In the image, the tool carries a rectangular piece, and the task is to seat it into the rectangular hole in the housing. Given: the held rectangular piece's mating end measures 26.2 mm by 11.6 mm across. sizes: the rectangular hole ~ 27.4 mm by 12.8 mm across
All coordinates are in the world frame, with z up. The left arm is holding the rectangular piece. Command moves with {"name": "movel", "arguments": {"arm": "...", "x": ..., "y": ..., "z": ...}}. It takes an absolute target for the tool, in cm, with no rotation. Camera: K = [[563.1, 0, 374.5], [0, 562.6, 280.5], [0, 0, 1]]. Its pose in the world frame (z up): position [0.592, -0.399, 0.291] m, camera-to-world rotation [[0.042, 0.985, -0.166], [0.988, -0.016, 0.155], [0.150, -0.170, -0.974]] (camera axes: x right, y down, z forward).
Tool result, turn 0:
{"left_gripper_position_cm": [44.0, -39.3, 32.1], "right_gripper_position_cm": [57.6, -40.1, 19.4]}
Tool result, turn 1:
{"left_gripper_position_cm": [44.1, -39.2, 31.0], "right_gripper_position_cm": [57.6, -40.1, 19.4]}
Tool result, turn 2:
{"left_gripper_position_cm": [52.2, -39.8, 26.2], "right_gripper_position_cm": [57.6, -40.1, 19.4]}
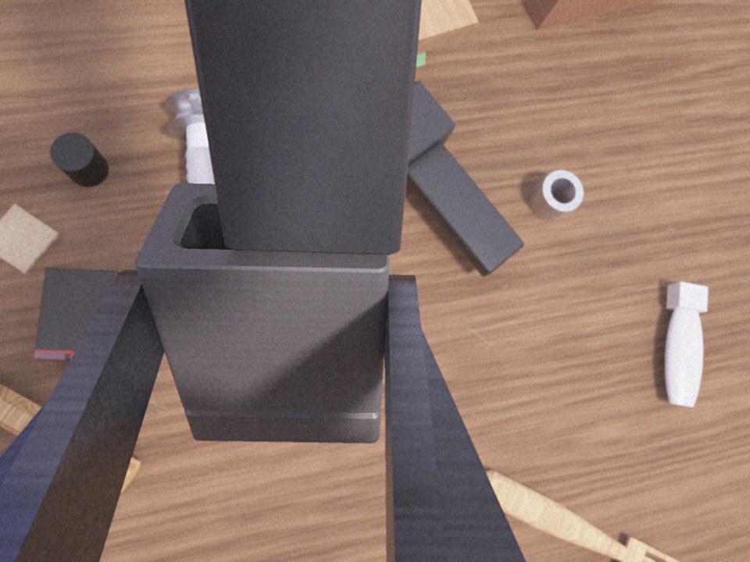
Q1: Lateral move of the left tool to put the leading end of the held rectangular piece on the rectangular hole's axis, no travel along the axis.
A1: {"name": "movel", "arguments": {"arm": "left", "x": 51.9, "y": -40.5, "z": 25.9}}
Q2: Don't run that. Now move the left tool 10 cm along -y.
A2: {"name": "movel", "arguments": {"arm": "left", "x": 52.2, "y": -49.8, "z": 26.2}}
